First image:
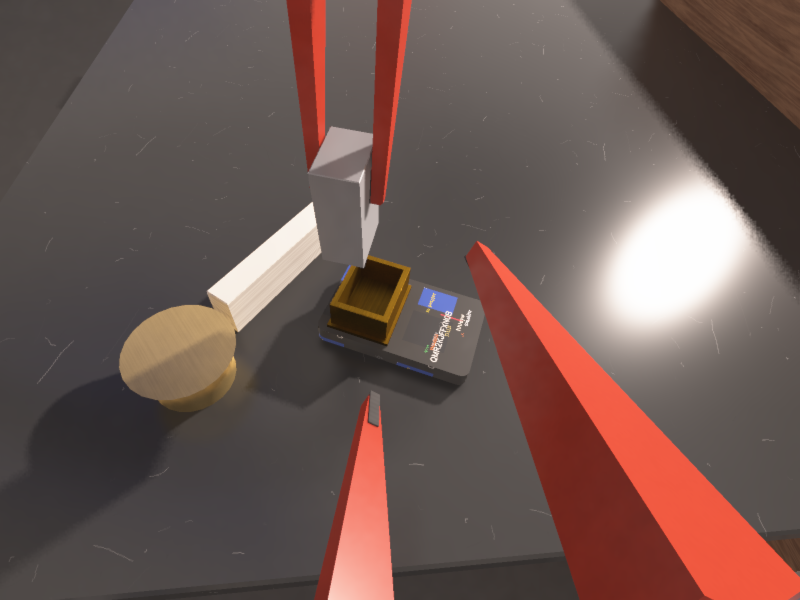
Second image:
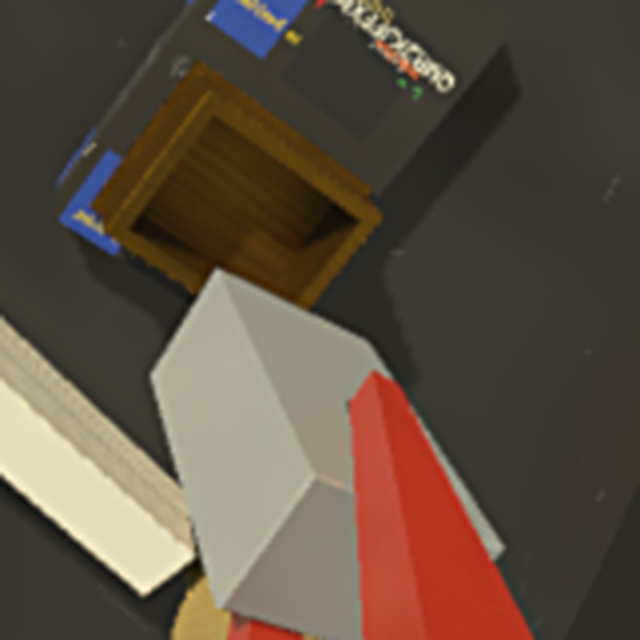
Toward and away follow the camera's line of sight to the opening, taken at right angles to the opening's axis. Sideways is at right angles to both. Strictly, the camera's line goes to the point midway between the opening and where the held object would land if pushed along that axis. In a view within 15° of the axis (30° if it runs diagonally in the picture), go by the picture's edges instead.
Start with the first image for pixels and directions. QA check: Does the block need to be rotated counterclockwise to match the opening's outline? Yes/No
No

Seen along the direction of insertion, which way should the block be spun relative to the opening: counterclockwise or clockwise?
It should be spun clockwise.

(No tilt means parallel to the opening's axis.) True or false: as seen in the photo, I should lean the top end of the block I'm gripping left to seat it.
False

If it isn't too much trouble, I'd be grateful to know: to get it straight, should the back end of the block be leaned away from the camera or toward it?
Away

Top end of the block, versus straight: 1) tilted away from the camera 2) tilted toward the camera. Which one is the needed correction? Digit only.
1

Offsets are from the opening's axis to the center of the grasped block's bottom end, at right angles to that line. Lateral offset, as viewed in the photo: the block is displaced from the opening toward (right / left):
Left
